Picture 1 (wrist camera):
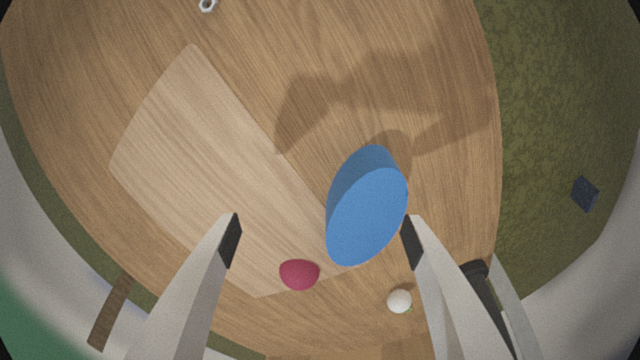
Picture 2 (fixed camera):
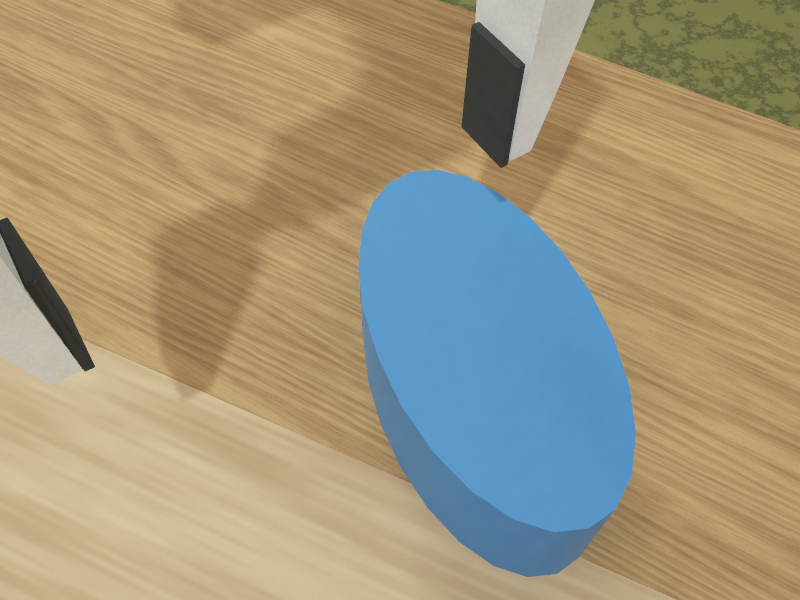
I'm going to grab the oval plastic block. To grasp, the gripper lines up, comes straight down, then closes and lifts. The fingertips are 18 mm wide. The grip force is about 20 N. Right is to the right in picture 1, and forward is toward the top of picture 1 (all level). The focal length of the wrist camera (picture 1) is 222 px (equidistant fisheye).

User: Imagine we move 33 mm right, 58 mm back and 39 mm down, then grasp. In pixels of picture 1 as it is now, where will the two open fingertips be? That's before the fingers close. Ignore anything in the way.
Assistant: (299, 240) and (408, 238)

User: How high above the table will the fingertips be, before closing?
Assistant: 32 mm

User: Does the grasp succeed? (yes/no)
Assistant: yes
